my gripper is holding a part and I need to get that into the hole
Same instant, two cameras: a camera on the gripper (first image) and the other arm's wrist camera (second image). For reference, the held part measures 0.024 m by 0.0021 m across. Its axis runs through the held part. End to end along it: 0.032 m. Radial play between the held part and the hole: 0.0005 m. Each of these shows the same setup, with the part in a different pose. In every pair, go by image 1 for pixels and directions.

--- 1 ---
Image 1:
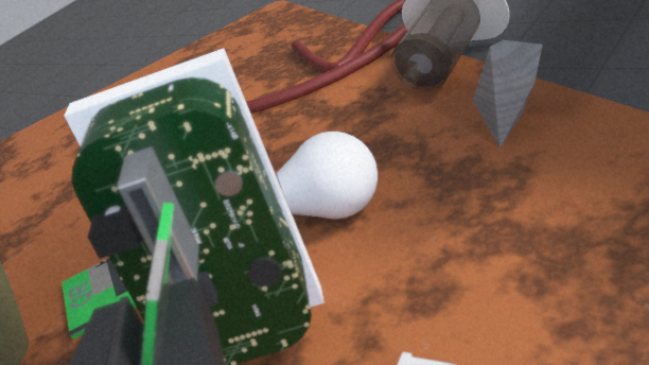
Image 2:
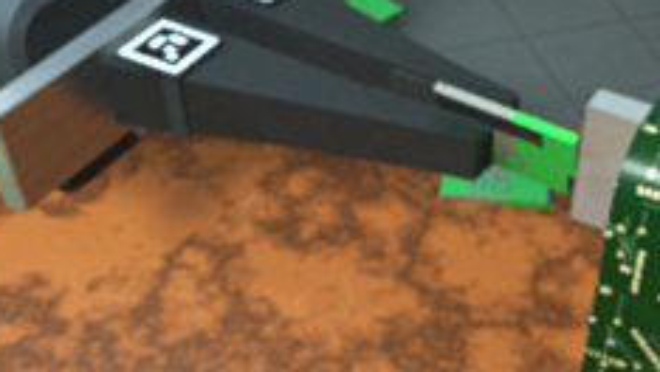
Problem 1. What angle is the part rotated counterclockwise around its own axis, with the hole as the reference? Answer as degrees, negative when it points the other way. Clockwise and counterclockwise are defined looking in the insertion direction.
-26
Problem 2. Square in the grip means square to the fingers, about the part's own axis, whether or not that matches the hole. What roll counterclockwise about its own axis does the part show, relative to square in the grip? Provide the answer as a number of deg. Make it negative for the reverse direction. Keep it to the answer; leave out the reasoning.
-26
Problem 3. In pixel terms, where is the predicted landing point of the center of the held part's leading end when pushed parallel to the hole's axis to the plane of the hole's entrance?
[165, 249]
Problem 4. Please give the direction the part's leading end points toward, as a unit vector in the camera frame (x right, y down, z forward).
[0.01, -0.34, 0.94]
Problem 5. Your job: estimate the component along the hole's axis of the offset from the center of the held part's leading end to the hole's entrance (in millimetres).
0.7 mm

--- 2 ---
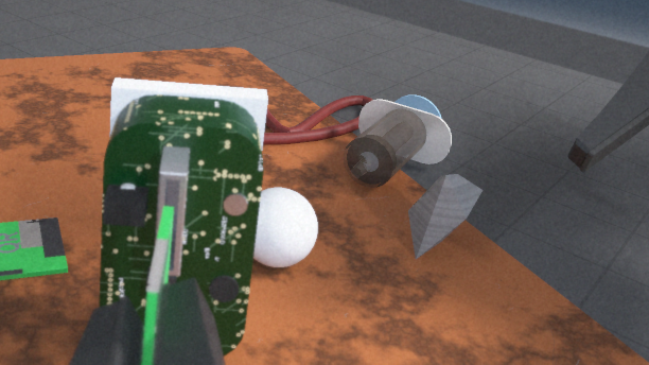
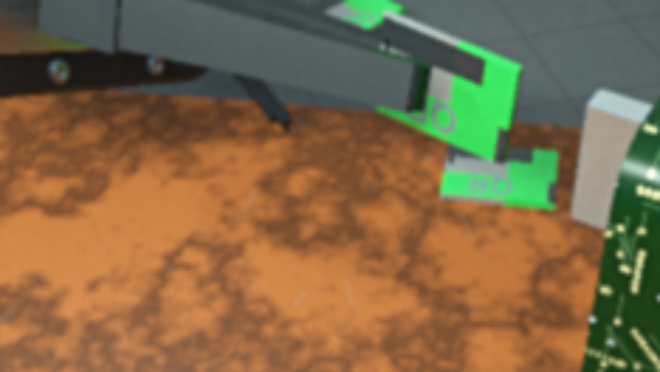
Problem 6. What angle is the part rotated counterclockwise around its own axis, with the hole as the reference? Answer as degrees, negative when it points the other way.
0
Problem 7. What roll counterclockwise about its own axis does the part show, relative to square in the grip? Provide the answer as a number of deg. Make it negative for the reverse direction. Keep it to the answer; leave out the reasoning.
-26
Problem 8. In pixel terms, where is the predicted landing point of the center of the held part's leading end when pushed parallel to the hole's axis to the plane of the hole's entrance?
[169, 215]
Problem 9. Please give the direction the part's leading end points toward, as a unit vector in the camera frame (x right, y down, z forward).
[0.00, -0.28, 0.96]
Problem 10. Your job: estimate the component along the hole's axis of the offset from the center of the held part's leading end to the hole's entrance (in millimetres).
16.8 mm

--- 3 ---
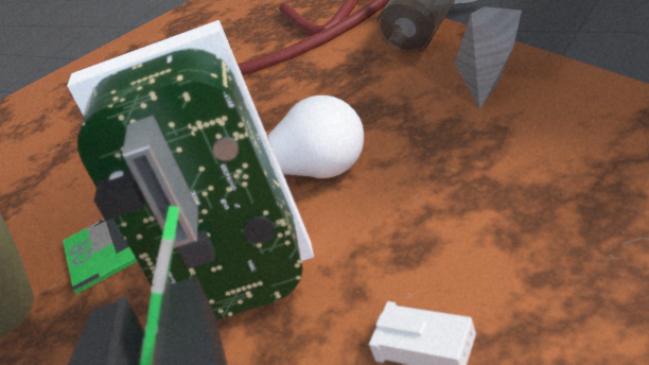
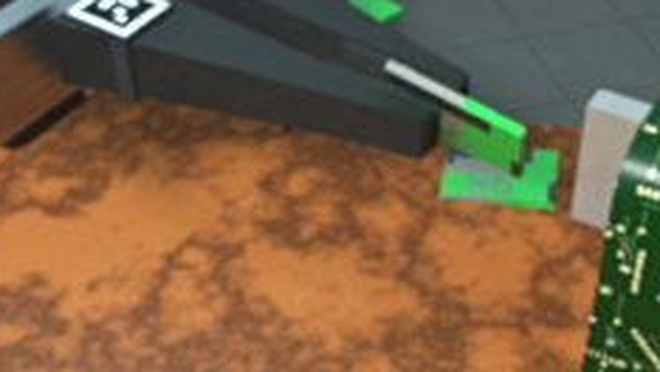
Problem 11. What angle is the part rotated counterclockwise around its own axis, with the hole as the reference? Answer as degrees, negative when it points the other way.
-30
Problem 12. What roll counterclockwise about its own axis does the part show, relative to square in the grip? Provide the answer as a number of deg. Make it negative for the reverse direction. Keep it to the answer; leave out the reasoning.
-30
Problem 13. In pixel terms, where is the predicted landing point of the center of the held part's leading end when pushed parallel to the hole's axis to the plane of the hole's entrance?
[169, 217]
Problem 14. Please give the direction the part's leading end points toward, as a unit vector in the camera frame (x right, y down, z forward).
[0.02, -0.28, 0.96]
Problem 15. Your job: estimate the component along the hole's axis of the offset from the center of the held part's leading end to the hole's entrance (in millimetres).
13.6 mm

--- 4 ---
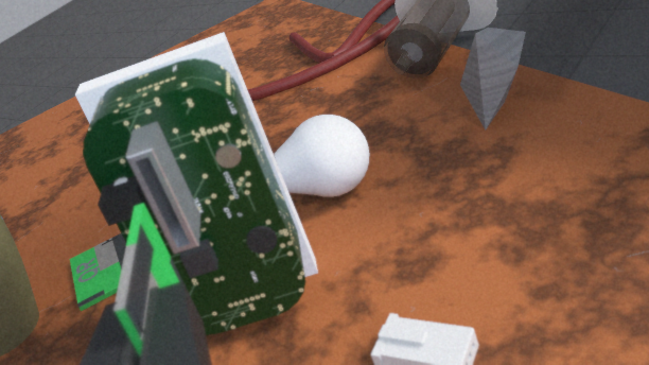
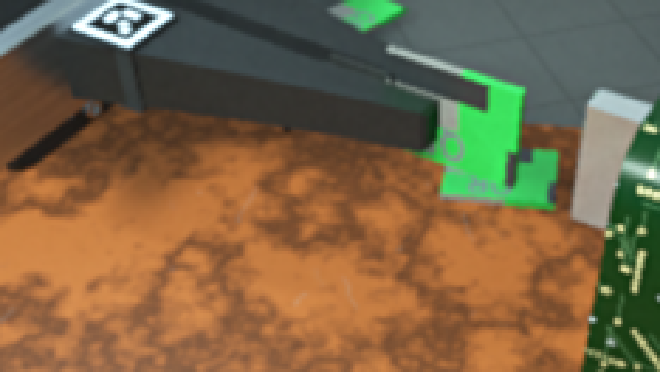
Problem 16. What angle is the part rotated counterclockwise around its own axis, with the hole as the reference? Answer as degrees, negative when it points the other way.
0
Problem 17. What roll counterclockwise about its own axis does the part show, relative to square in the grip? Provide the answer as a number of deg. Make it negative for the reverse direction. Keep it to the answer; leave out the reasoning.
0
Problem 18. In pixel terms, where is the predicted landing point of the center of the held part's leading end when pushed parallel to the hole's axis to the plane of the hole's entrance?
[166, 210]
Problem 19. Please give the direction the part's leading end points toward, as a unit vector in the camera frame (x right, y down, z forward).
[-0.01, -0.39, 0.92]
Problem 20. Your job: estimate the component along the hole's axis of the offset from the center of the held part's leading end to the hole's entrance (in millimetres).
14.7 mm
